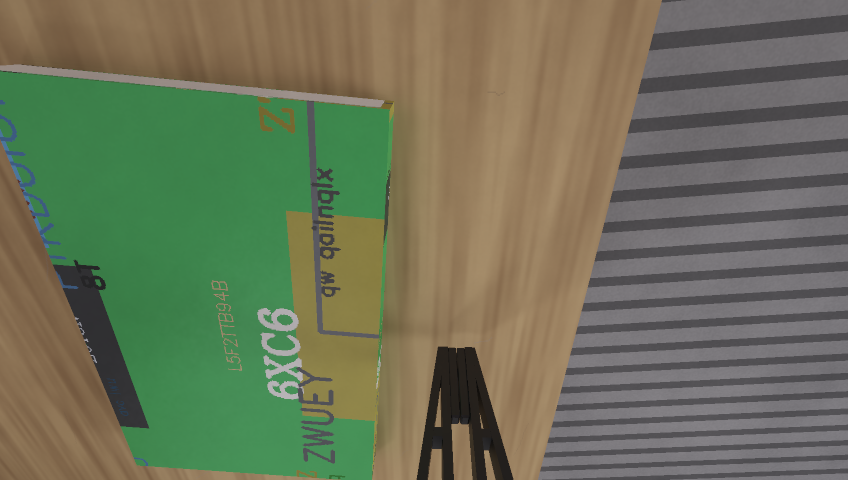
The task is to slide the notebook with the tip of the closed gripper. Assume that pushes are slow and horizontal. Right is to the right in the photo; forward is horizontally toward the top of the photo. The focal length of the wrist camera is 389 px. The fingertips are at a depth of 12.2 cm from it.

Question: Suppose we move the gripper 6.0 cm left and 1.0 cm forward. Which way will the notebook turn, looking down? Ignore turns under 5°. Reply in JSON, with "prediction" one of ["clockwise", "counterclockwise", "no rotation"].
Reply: {"prediction": "no rotation"}

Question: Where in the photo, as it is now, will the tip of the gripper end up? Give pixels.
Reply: [260, 323]

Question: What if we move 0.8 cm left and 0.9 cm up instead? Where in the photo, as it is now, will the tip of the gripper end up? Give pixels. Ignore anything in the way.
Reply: [431, 372]
